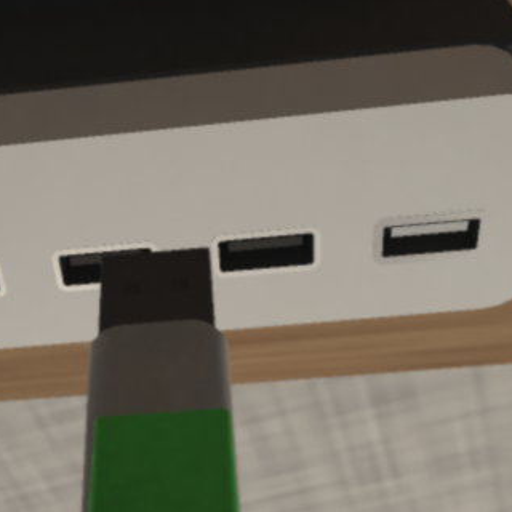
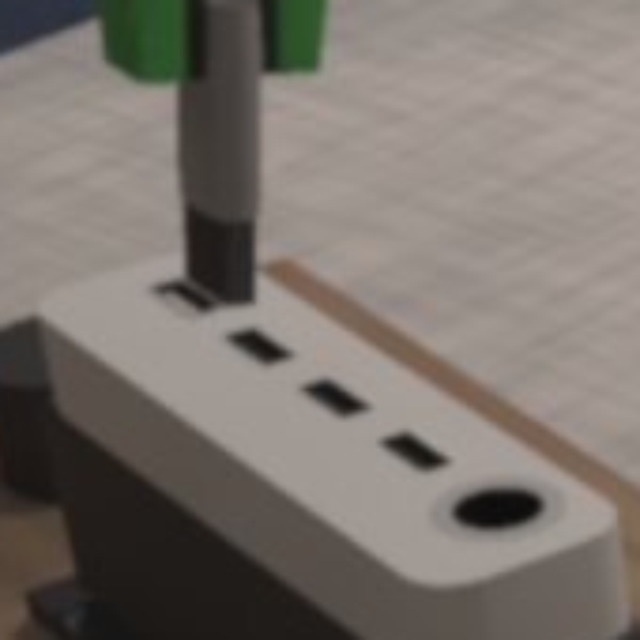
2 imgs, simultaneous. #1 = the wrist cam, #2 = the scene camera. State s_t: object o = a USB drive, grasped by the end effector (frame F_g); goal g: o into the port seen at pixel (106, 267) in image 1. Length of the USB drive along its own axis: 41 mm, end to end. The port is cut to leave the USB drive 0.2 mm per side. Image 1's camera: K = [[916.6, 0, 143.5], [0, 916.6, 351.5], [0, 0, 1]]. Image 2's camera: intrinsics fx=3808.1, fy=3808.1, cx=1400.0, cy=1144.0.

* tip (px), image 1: (157, 264)
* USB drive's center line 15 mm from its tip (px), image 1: (158, 367)
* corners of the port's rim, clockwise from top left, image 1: (57, 255), (151, 246), (155, 278), (63, 286)
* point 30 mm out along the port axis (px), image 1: (93, 420)
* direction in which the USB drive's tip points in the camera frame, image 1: [0.00, -0.76, 0.65]
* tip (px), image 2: (220, 292)
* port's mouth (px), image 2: (335, 398)
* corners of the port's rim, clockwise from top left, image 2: (296, 388), (328, 377), (374, 408), (342, 419)
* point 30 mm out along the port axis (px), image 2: (299, 193)
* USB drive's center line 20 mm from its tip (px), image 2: (219, 147)
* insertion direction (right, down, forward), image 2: [-0.01, 0.79, 0.61]
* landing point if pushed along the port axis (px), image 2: (240, 400)
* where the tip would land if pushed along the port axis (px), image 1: (157, 193)

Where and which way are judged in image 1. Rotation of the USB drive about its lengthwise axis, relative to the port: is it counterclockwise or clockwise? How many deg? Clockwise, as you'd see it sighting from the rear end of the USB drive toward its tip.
0°

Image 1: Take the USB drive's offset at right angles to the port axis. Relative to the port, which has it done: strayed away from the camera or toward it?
toward

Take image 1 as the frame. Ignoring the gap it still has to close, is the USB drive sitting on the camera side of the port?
Yes

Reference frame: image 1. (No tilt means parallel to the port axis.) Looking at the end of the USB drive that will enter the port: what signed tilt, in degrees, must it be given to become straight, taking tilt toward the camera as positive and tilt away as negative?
-10°

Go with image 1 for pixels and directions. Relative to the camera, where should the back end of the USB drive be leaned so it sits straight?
Toward the camera

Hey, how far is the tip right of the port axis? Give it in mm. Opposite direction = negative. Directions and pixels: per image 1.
6

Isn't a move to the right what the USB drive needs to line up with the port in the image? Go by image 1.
No
